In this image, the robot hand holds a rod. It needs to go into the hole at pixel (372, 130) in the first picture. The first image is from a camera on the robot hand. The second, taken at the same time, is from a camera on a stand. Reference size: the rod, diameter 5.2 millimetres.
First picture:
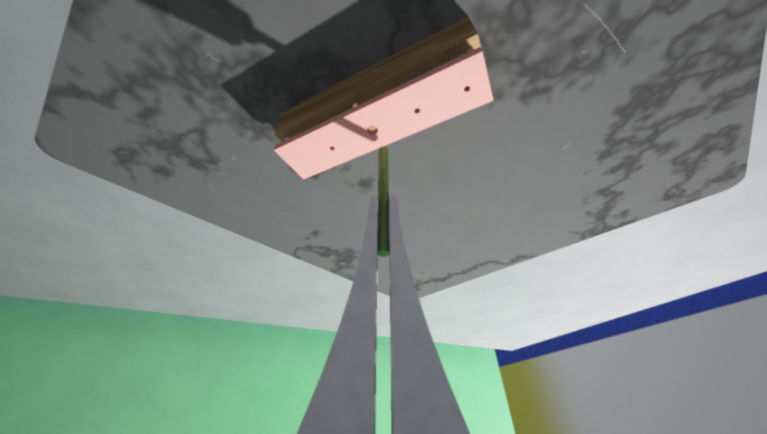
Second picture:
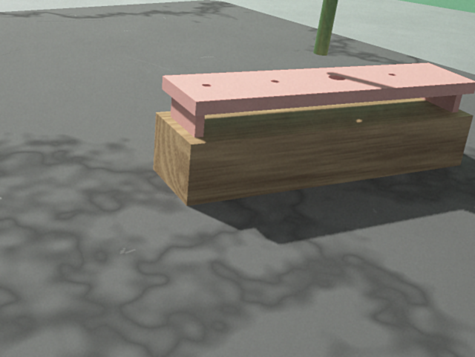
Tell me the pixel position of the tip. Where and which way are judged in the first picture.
(383, 150)
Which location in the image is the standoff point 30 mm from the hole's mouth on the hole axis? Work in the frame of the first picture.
(373, 170)
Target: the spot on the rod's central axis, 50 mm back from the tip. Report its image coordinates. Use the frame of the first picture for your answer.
(383, 225)
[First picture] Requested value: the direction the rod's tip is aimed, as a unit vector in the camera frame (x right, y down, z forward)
[0.00, -0.80, 0.60]
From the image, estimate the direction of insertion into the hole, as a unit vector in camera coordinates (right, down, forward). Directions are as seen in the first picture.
[-0.04, -0.80, 0.60]
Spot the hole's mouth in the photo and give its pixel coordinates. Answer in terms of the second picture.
(336, 77)
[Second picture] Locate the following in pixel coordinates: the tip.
(320, 53)
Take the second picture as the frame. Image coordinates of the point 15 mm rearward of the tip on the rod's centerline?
(328, 11)
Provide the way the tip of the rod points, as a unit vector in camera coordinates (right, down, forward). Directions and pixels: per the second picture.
[-0.14, 0.90, 0.42]
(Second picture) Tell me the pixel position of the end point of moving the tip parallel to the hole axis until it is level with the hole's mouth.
(317, 70)
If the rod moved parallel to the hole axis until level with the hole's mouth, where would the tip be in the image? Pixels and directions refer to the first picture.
(383, 142)
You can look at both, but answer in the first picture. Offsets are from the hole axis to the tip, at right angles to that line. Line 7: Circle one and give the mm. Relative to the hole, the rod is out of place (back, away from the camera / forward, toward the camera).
Back, away from the camera, 8 mm
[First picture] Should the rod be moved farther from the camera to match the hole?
No
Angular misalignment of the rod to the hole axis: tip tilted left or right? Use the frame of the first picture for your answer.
right
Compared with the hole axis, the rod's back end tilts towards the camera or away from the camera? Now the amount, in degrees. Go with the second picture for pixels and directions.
0°
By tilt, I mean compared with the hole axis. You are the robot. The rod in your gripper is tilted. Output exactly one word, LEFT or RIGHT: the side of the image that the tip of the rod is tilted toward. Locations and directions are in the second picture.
LEFT
